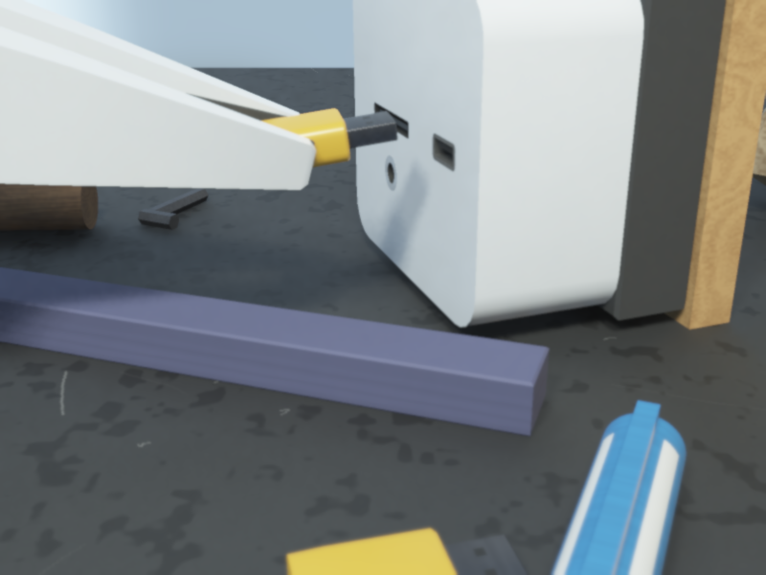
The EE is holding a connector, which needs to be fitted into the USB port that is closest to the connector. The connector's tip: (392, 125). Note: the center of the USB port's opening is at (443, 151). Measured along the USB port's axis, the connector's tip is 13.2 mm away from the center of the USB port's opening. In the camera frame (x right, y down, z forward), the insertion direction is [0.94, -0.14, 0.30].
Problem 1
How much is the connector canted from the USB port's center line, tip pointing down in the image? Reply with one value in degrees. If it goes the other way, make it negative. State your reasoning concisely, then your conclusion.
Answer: Tip at (392, 125)
10 mm back along its center line: (351, 132)
If it were straight, that would be at (352, 128)
The difference has a component of 3.3 px down in the image
At about 4.27 px/mm, that's 3.3 / 4.27 = 0.8 mm
Its tail end leans asin(0.8 / 10) = 5° that way, so its tip points up in the image
Final answer: -5
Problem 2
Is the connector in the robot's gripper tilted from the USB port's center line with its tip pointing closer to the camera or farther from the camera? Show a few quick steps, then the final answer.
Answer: Tip at (392, 125)
10 mm back along its center line: (351, 132)
If it were straight, that would be at (352, 128)
The difference has a component of 2.3 px farther from the camera
At about 1.21 px/mm, that's 2.3 / 1.21 = 1.9 mm
Its tail end leans asin(1.9 / 10) = 11° that way, so its tip points closer to the camera
Final answer: Closer
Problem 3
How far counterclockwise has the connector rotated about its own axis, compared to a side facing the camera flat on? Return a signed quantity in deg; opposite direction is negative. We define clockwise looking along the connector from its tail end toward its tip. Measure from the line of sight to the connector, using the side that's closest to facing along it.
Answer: -15
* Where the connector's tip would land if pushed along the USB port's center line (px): (443, 120)
